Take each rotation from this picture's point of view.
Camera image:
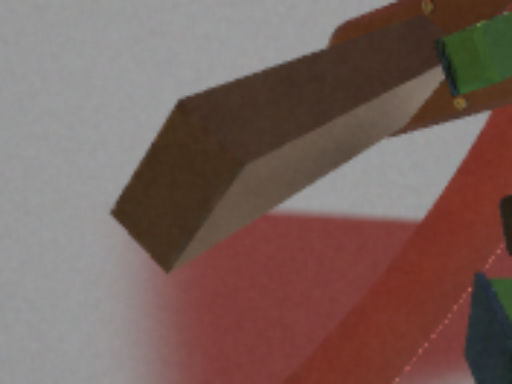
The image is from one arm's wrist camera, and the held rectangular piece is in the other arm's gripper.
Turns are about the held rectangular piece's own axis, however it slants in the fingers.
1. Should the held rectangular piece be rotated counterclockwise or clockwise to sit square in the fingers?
Clockwise
